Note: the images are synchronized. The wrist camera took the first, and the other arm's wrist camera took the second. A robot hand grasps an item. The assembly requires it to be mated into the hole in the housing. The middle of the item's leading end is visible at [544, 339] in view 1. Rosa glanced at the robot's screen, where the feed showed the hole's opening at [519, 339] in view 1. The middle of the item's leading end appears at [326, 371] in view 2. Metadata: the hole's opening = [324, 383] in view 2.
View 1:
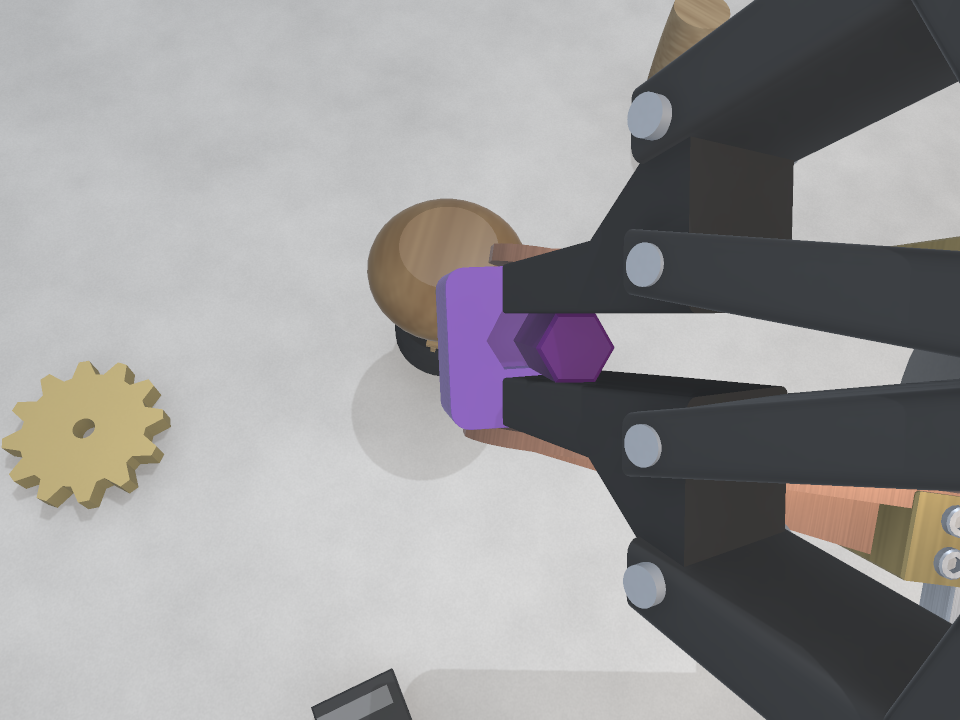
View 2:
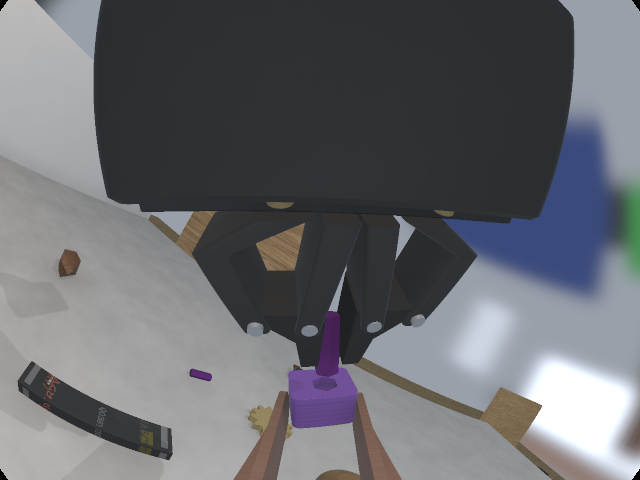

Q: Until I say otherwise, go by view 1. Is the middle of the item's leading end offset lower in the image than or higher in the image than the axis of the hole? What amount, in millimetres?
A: higher, 0.1 mm
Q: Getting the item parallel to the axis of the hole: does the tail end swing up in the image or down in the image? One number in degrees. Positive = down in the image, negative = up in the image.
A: 0
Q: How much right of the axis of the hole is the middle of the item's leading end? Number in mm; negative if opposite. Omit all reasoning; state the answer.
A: +2.4
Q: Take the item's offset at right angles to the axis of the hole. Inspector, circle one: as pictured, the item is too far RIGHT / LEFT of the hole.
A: Right
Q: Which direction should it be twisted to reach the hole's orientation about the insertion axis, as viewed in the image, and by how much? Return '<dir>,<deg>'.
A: counterclockwise,2
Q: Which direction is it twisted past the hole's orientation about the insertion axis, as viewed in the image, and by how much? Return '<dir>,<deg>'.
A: clockwise,2
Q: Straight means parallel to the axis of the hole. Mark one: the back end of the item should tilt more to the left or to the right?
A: right
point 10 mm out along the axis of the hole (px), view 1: [533, 341]
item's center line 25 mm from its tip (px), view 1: [575, 347]
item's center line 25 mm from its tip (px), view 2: [327, 314]
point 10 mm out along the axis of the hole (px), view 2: [325, 364]
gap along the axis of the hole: 7.8 mm
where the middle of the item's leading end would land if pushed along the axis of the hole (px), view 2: [325, 386]
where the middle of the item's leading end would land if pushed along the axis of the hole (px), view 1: [533, 338]
